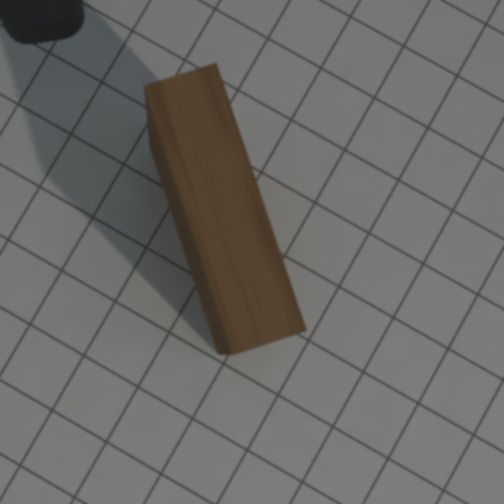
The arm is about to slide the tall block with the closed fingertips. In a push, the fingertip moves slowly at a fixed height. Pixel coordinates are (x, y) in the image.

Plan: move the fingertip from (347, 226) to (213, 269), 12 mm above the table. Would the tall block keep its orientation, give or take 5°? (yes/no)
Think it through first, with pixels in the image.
In the image, it goes mostly left.
The center of mass is at (217, 226). Projected to the push's height, it's at (213, 236).
The push's line passes below the center of mass.
Pushing left, below the center of mass, turns it clockwise.
Answer: no
